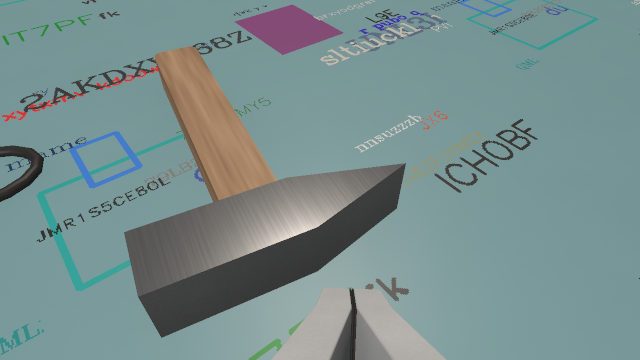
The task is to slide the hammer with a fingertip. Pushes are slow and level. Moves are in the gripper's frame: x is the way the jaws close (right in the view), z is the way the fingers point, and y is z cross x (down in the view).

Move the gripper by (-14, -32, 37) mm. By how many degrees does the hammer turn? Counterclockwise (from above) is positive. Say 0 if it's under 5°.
33
